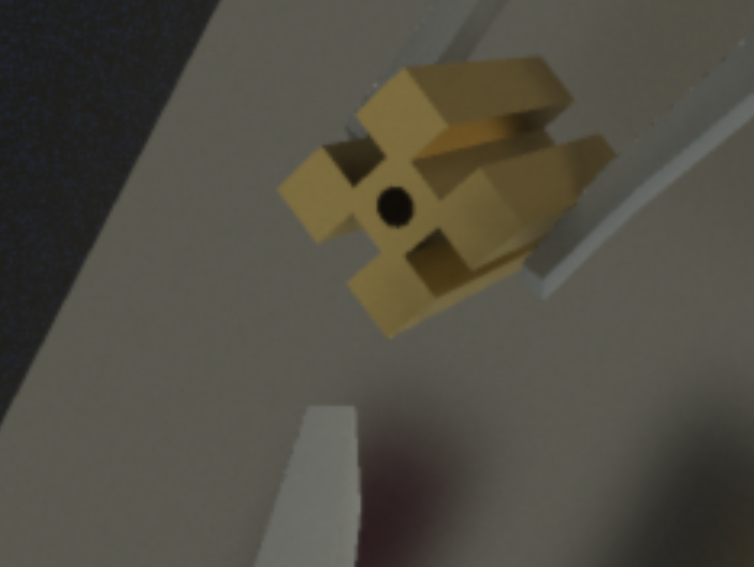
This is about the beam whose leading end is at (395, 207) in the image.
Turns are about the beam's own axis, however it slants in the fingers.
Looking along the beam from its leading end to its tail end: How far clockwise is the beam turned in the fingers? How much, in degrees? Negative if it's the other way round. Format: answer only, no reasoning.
17
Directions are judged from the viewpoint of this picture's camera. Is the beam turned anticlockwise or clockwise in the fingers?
Clockwise
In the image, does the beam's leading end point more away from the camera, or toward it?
Toward
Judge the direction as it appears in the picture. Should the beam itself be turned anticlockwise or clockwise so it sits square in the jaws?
Anticlockwise
